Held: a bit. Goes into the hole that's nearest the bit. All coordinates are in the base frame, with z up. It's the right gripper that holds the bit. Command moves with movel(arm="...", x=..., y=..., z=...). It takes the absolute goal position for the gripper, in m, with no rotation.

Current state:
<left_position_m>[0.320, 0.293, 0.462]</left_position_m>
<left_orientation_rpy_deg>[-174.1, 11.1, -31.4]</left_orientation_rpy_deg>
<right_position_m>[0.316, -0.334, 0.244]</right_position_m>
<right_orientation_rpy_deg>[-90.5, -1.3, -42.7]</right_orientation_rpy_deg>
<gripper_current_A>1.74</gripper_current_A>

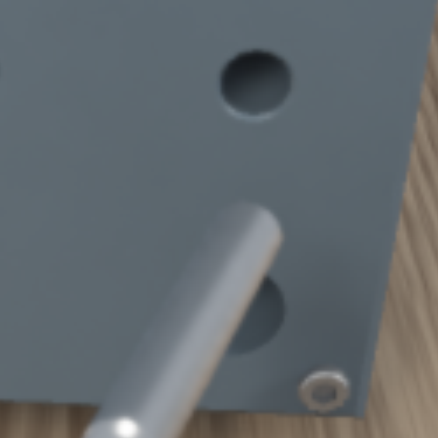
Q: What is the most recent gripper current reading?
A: 1.74 A
